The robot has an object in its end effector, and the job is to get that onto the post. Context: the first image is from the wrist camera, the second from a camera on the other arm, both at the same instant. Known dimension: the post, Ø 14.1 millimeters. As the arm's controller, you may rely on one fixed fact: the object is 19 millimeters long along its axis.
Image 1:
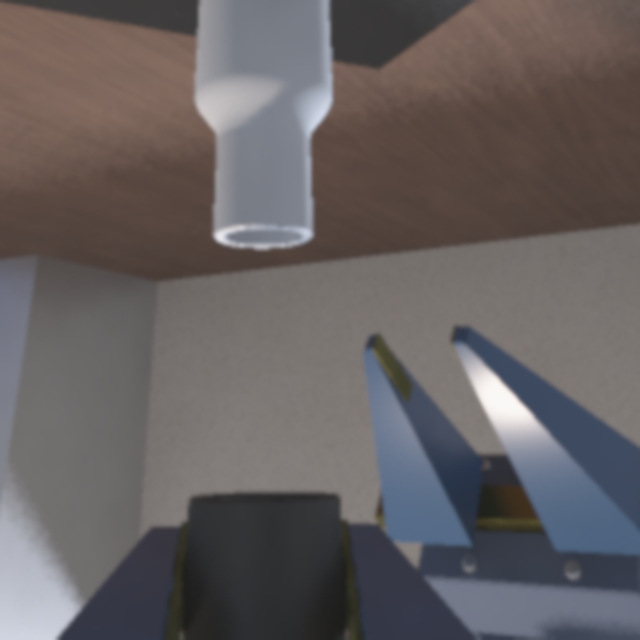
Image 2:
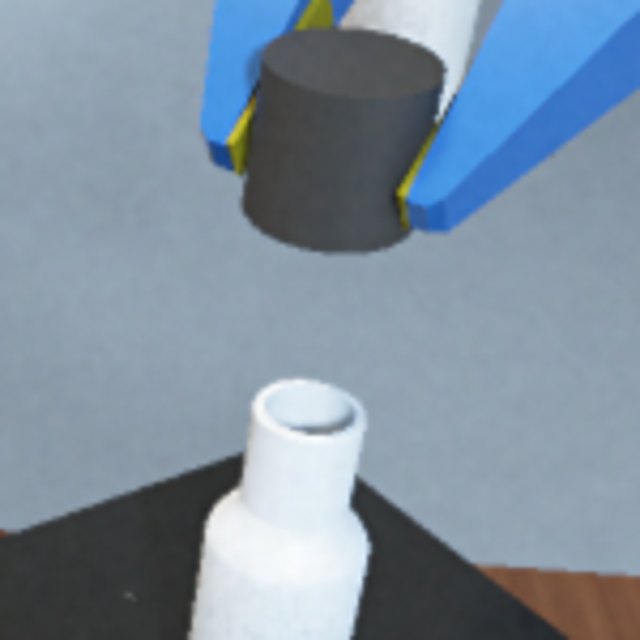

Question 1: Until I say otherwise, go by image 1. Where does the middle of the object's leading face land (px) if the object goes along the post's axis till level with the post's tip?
[265, 246]
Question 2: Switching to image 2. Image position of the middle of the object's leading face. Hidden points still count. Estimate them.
[327, 214]
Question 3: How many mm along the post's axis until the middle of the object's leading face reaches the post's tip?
30.5 mm
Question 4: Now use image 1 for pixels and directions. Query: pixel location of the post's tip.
[263, 237]
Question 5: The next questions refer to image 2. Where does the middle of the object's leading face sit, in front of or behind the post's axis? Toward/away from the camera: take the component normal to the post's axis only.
in front
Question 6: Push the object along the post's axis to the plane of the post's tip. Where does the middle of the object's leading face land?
[289, 432]
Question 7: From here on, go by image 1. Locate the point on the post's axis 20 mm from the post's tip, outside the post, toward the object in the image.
[262, 398]
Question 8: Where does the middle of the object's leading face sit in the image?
[264, 495]
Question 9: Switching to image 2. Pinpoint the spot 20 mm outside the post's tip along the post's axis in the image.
[334, 272]
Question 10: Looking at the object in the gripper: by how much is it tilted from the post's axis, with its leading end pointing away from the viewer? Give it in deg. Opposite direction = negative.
0
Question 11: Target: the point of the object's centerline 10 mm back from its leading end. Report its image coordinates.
[341, 133]
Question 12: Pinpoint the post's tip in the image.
[309, 409]
